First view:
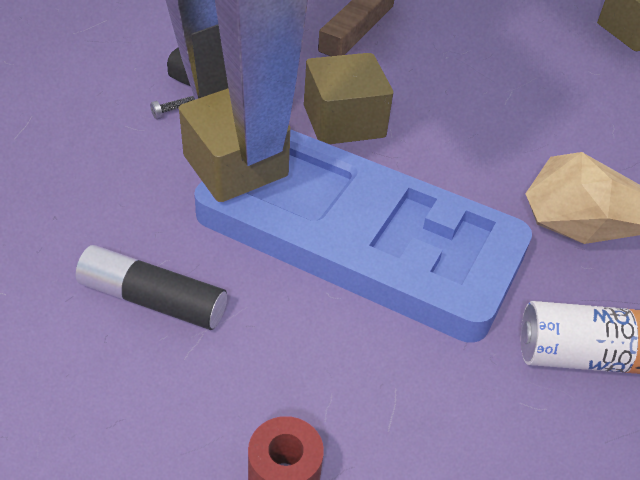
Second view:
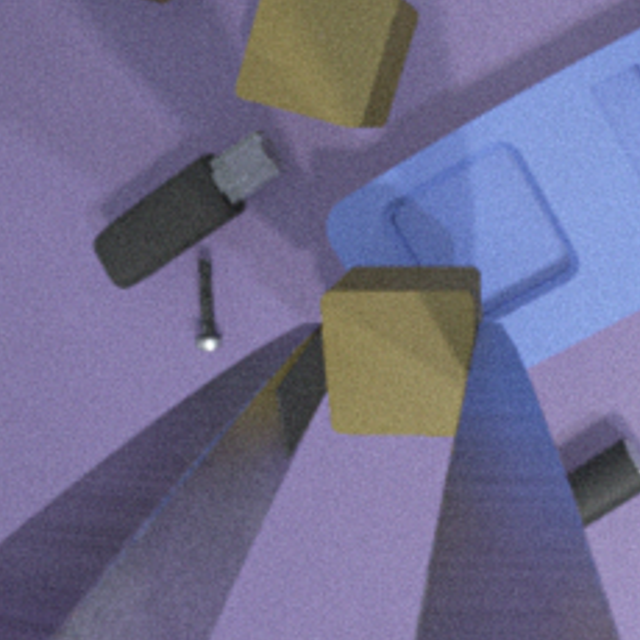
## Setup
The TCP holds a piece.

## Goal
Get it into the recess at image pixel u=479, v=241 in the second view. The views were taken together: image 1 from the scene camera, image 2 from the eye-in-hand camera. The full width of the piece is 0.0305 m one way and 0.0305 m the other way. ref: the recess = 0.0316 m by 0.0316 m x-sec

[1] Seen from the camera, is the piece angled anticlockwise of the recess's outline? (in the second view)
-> No

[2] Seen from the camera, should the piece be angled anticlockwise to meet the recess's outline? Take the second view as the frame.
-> Yes

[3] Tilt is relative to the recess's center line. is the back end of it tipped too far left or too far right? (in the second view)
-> right

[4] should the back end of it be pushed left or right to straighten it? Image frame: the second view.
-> left

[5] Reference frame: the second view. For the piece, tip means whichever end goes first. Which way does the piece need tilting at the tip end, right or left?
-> Right

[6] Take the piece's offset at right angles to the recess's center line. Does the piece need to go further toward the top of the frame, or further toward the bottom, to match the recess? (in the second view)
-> Further toward the top

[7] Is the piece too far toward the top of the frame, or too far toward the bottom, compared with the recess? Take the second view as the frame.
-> Too far toward the bottom

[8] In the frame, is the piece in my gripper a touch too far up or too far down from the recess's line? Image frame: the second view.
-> down

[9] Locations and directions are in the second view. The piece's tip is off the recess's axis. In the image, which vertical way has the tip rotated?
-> Up

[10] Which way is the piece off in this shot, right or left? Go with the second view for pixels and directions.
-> It's off to the left.

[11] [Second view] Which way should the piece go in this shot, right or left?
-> It should go right.

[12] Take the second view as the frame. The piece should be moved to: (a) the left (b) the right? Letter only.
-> b
